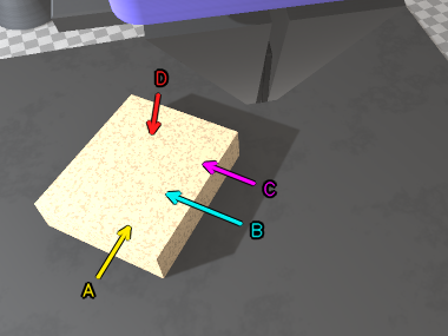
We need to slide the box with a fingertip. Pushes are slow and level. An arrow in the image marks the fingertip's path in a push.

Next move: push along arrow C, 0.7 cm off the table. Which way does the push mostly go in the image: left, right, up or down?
left

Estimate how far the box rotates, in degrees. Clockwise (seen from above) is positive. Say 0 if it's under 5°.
-13
